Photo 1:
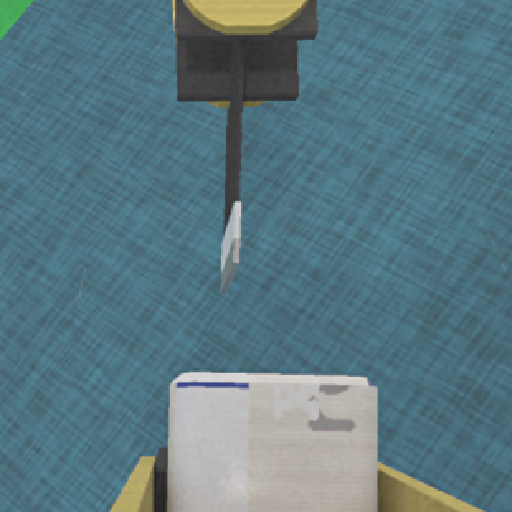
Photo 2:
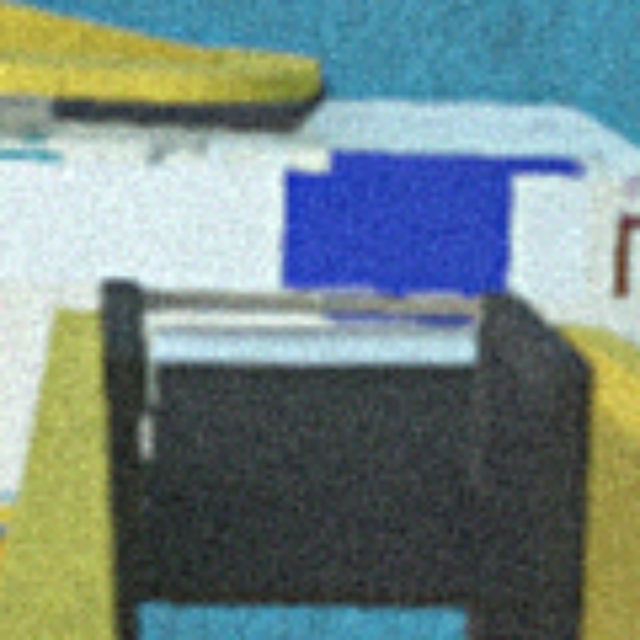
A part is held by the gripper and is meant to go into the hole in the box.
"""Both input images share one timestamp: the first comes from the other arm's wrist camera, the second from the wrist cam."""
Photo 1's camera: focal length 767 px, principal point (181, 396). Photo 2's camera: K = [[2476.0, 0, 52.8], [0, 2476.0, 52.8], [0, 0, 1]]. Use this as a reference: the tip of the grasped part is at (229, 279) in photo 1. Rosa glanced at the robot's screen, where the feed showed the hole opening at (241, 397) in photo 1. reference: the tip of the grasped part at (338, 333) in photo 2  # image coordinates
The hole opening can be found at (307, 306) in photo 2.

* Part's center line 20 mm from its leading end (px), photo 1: (232, 170)
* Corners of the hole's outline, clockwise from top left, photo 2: (140, 290), (475, 300), (474, 321), (140, 311)
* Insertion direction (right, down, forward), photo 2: [0.02, -0.10, 0.99]
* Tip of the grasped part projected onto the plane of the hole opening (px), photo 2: (311, 274)
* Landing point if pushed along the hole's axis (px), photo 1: (226, 397)

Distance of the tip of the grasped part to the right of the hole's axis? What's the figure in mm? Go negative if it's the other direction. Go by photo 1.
-2.5

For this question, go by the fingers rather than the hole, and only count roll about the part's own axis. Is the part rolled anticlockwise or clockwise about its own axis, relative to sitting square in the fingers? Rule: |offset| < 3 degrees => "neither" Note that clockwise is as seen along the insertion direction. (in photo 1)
neither

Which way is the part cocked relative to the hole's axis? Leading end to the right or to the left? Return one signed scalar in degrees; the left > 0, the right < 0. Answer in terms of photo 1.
0.6

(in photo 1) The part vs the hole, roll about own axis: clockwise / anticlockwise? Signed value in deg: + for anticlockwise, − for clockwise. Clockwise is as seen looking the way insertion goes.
1.8

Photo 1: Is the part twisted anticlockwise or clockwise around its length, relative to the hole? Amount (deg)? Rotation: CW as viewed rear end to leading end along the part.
1.8 degrees anticlockwise

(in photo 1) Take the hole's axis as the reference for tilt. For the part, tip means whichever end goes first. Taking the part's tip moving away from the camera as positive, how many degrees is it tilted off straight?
2.0°
